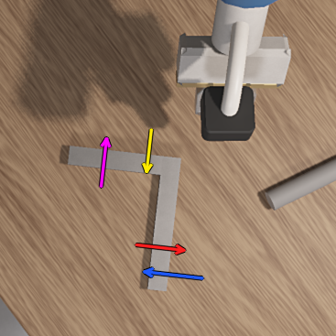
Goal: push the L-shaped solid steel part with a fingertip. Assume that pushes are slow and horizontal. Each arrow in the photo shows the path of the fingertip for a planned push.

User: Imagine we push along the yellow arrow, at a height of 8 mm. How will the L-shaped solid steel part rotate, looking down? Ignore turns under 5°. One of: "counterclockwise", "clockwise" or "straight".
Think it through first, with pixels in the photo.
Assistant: The push goes from [151, 129] to [146, 171].
In the photo, it goes mostly down.
The center of mass is at [143, 197].
The push's line passes through the center of mass.
Pushing down, through the center of mass, slides it with almost no turn.
Answer: straight
